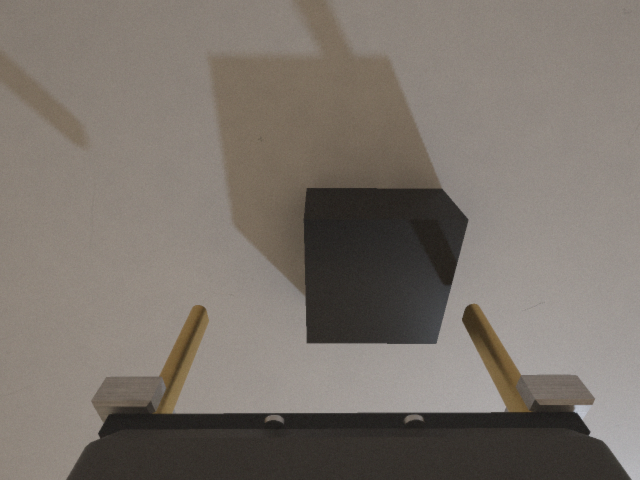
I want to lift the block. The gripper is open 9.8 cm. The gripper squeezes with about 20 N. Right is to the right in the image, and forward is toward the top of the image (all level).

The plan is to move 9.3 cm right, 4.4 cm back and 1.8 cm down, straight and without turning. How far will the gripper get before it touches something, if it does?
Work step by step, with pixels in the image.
Path of the gripper's tip: [335, 314] to [519, 354]
Height above the table: 3.7 cm to 1.9 cm
After 4.6 cm, a finger hits the block at [309, 326].
Answer: About 4.6 cm
